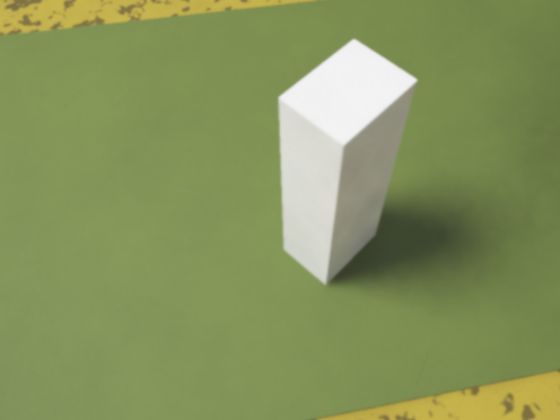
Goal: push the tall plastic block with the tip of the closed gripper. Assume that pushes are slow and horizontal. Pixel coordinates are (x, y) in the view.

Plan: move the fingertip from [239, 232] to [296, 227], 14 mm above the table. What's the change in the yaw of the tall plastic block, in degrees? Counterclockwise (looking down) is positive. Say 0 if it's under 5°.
0
